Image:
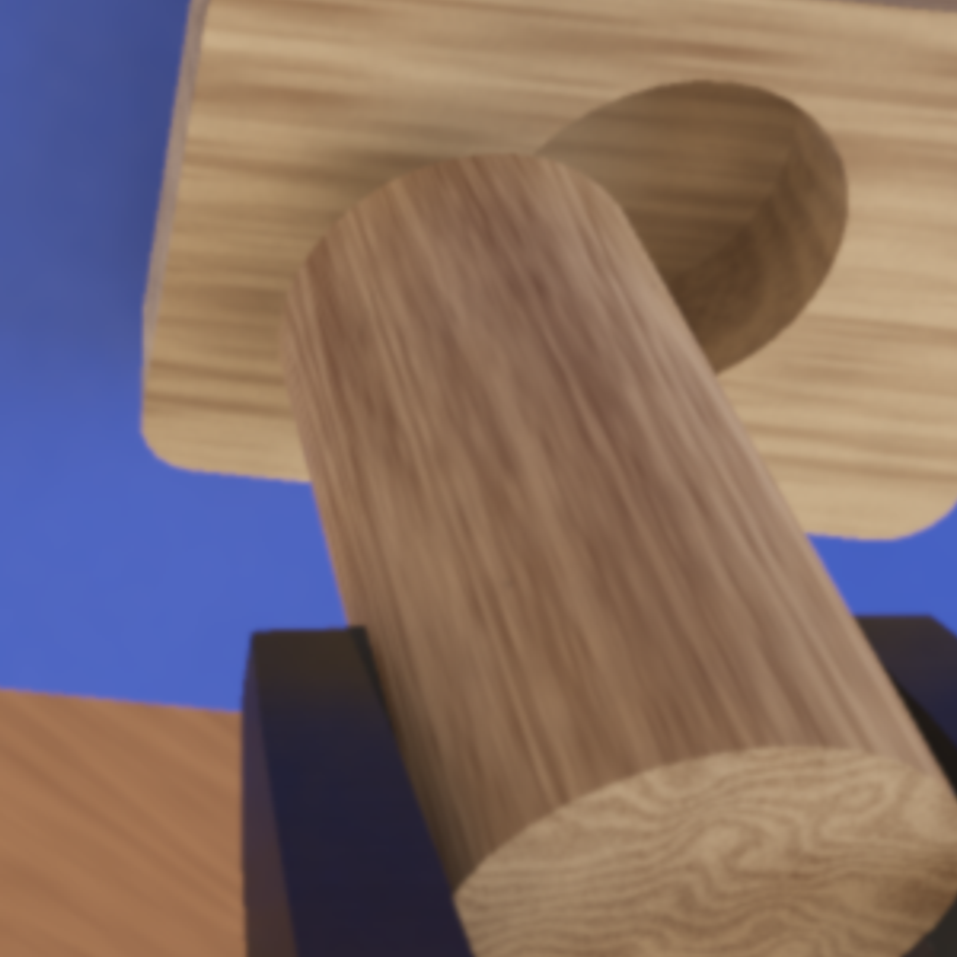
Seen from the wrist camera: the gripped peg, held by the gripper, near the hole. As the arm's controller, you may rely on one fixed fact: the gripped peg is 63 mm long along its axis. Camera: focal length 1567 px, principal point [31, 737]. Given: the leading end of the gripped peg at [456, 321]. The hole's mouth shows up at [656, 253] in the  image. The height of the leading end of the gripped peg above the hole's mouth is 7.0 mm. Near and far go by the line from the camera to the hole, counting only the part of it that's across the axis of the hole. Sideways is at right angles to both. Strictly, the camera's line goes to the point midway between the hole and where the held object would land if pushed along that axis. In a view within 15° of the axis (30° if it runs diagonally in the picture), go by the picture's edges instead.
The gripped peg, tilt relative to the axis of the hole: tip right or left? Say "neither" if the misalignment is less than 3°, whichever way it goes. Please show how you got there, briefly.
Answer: Tip at [456, 321]
50 mm back along its center line: [629, 756]
If it were straight, that would be at [547, 758]
The difference has a component of 77.8 px right
At about 16.23 px/mm, that's 77.8 / 16.23 = 4.8 mm
Its back end leans asin(4.8 / 50) = 6° that way, so its tip points left
So: left
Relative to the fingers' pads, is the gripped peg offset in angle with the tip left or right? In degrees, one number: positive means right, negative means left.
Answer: 0
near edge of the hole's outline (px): [619, 97]
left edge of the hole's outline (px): [479, 316]
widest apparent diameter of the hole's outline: 394 px
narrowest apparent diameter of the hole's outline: 292 px
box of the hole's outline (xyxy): [474, 80, 848, 399]
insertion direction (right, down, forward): [0.06, -0.75, 0.66]
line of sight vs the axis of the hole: 35°
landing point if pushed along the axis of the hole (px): [447, 276]
